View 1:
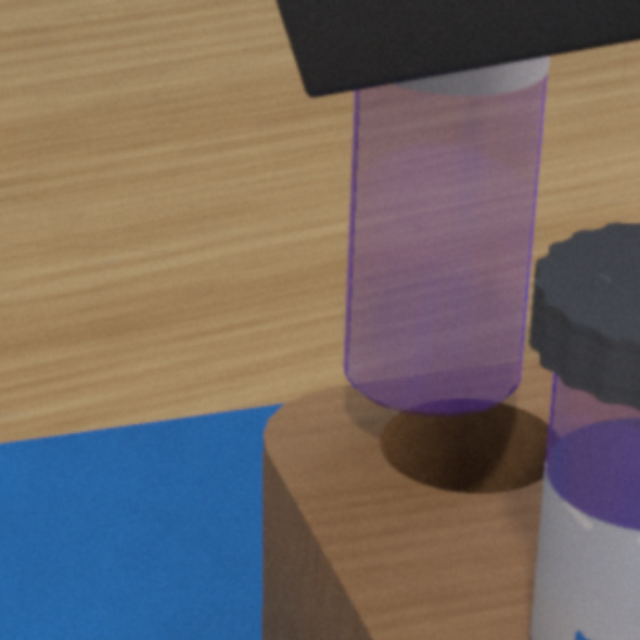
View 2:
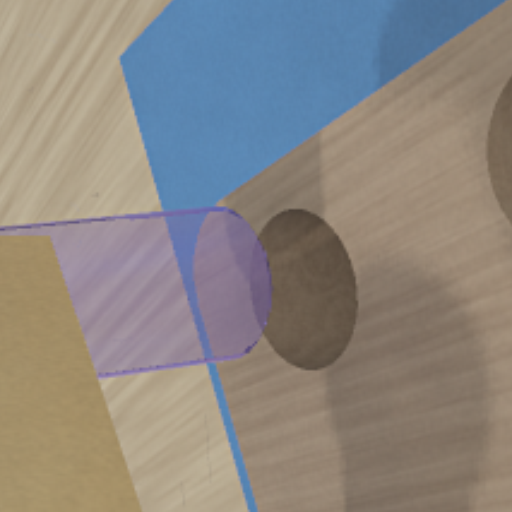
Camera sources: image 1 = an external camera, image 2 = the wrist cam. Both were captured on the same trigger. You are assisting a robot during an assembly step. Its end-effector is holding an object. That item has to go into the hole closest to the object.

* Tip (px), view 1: (431, 378)
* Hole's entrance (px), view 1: (471, 444)
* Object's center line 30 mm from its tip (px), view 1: (449, 98)
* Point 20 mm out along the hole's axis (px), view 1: (482, 269)
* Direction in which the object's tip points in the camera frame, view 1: [-0.05, 0.86, 0.52]
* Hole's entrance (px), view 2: (300, 290)
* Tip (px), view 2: (227, 282)
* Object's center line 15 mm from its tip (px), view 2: (115, 295)
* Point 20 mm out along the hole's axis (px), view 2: (150, 313)
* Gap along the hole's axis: 6.7 mm
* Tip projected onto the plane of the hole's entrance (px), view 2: (275, 275)
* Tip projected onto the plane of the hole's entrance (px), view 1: (428, 434)
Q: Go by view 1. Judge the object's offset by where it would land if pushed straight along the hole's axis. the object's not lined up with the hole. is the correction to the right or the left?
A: to the right
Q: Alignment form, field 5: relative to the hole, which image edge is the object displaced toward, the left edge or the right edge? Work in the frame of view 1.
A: Left edge
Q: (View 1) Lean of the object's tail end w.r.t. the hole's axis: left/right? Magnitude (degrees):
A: Right, 1 degree
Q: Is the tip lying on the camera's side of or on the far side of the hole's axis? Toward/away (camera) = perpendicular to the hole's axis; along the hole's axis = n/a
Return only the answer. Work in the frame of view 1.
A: Far side
